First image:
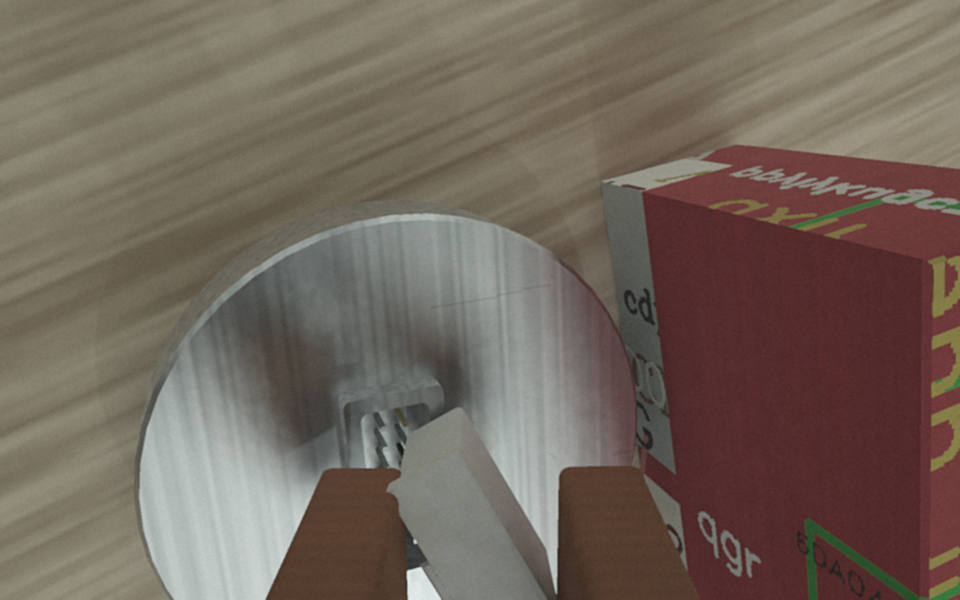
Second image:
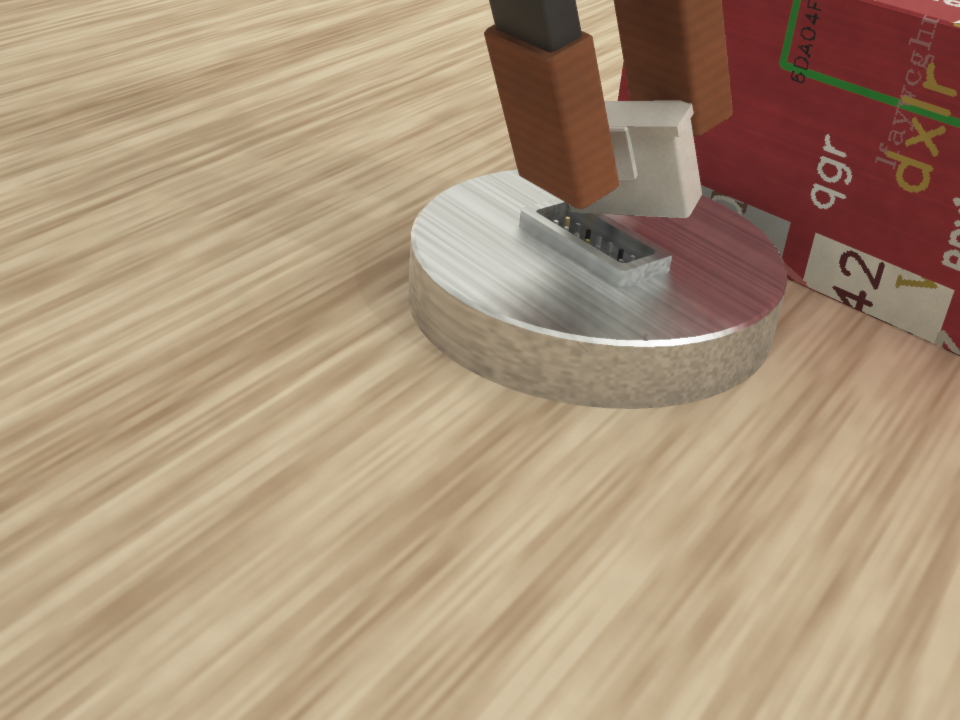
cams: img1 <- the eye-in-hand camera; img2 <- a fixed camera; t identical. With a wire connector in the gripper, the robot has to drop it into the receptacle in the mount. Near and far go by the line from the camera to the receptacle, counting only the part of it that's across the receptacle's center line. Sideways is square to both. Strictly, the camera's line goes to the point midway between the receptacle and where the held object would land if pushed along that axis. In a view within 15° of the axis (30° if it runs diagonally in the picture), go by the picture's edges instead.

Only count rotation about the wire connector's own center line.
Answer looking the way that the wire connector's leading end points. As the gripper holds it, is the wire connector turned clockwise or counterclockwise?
counterclockwise

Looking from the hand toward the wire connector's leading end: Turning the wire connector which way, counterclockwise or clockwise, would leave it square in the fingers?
clockwise

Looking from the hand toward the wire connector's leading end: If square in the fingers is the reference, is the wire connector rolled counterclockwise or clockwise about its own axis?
counterclockwise

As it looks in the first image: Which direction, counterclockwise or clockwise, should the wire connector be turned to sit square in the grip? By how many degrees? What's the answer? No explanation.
29° clockwise

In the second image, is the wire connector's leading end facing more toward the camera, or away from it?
away

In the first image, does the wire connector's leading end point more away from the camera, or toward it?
away
